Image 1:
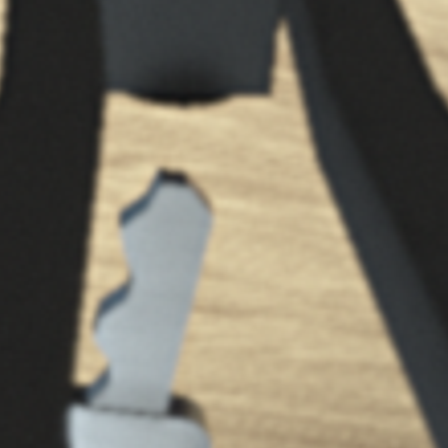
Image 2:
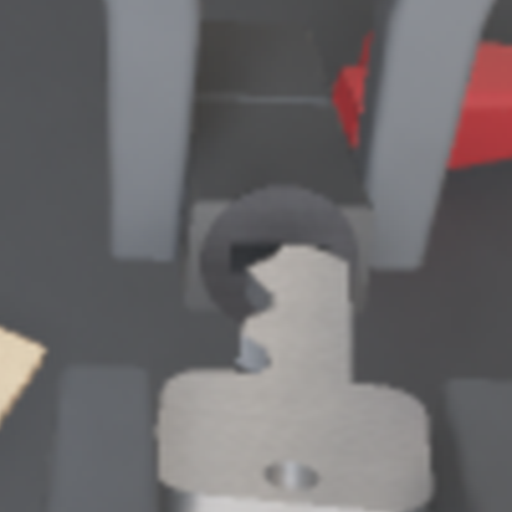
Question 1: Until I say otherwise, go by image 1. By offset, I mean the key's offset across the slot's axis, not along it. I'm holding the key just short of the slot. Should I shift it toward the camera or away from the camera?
I should shift it away from the camera.
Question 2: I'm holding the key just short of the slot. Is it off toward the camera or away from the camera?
It's off toward the camera.
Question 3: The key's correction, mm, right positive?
-0.9 mm
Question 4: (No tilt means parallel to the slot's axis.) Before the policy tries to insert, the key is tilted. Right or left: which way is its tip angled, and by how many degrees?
Right, 7 degrees
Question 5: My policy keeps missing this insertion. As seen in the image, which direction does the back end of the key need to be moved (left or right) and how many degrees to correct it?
Right, 7 degrees
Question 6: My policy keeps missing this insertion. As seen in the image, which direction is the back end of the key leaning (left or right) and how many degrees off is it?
Left, 7 degrees
